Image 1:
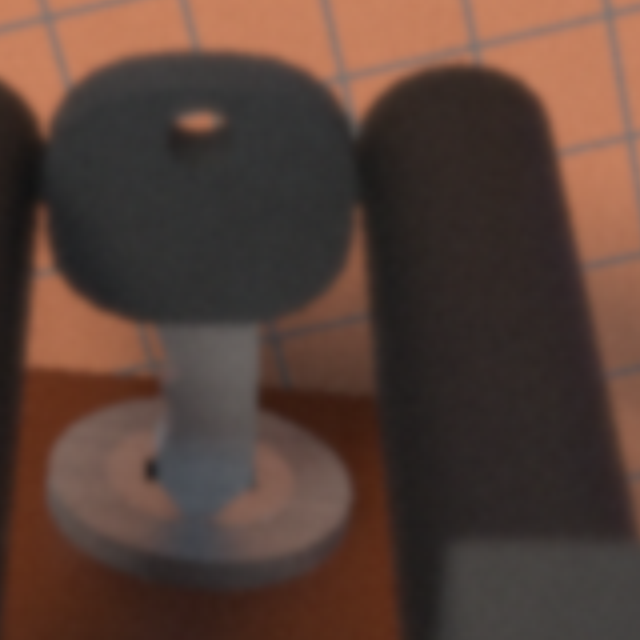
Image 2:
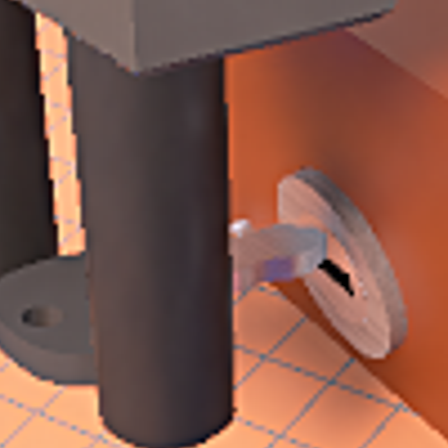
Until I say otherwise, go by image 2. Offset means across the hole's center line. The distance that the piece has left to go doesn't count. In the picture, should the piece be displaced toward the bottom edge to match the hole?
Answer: Yes
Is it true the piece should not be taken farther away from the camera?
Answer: No
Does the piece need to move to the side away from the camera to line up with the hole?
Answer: Yes
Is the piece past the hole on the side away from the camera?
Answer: No
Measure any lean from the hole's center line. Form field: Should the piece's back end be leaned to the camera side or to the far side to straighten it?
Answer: The back end should be leaned 14.6° to the far side.
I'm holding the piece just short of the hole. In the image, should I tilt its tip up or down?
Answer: Up
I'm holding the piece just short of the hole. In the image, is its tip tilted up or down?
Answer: Down
